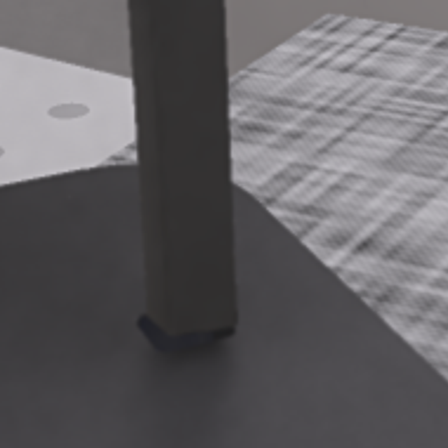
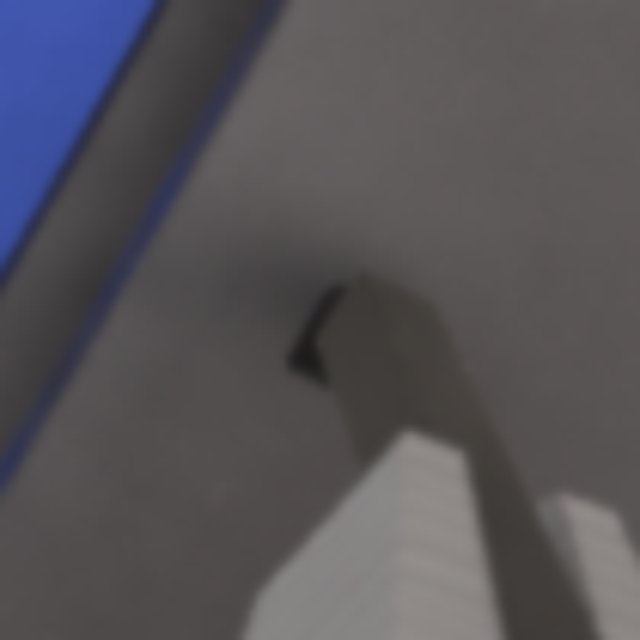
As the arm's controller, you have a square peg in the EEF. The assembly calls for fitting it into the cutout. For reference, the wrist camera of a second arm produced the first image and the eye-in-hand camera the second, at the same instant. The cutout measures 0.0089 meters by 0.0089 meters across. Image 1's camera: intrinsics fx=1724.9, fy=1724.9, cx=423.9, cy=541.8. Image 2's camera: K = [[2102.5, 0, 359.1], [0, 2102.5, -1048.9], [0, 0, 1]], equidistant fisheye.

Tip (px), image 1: (192, 321)
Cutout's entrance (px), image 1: (185, 325)
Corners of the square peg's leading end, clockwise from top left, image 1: (145, 316), (213, 306), (240, 327), (169, 337)
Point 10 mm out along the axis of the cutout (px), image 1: (176, 241)
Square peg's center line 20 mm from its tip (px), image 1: (182, 131)
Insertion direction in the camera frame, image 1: [0.00, 0.81, 0.59]
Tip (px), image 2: (376, 322)
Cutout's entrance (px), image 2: (351, 344)
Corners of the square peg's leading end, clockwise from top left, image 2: (359, 267), (440, 304), (392, 376), (312, 340)
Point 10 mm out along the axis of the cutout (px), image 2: (389, 381)
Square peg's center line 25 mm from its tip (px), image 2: (428, 452)
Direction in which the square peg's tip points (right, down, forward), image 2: [-0.14, 0.23, 0.96]
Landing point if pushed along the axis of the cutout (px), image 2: (369, 316)
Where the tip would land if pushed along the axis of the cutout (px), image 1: (193, 337)

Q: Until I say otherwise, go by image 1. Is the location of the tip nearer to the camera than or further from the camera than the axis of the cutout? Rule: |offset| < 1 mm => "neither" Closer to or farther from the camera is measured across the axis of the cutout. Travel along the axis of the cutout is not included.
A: Nearer

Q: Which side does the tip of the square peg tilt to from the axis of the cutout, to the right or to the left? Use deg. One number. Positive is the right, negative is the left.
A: -2

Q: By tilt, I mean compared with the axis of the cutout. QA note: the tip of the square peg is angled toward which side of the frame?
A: Left

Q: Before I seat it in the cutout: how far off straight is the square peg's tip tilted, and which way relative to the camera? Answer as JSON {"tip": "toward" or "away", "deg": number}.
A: {"tip": "toward", "deg": 10}
